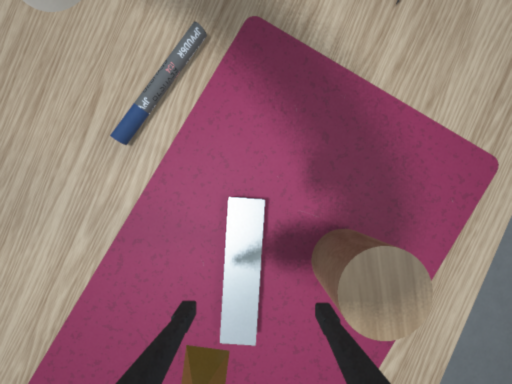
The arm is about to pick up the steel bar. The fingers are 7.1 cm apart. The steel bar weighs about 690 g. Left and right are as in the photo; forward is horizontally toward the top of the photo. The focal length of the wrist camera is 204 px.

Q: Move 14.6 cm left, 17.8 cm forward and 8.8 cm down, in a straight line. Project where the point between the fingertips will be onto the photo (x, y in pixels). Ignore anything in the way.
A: (115, 88)

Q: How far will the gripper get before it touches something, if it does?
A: About 22.7 cm

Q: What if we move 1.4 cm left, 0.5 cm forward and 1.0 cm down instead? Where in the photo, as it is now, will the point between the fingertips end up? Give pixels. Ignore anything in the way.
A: (234, 292)

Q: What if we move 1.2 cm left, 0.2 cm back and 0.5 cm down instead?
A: (236, 306)

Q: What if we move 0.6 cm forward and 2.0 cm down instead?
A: (255, 284)

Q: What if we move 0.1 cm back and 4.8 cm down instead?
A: (256, 276)

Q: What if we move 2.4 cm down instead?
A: (255, 290)

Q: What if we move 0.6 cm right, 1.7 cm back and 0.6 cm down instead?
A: (265, 330)

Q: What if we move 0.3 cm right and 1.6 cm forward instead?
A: (260, 282)
